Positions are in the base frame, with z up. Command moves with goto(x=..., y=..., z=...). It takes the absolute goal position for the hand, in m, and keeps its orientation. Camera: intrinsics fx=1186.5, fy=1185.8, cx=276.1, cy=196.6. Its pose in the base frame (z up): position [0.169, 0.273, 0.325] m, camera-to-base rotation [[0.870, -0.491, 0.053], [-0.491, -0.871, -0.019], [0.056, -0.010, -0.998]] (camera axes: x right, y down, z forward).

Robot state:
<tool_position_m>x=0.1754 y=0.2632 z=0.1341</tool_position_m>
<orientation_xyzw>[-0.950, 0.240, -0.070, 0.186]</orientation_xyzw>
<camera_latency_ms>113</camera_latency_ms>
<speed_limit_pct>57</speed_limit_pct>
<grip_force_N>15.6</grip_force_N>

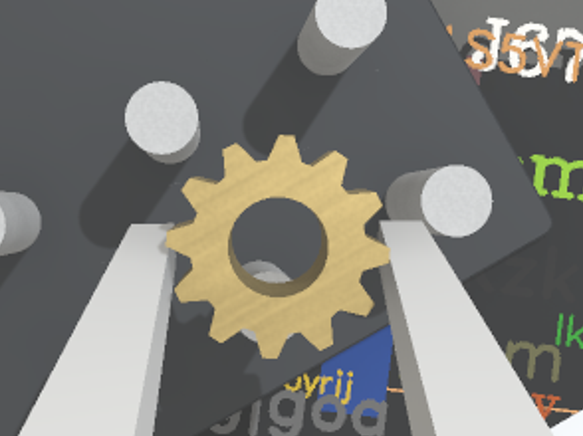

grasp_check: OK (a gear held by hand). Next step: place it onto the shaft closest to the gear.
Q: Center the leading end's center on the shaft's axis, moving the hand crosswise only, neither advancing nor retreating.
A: goto(x=0.1688, y=0.2509, z=0.1341)

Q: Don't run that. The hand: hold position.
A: goto(x=0.1754, y=0.2632, z=0.1341)
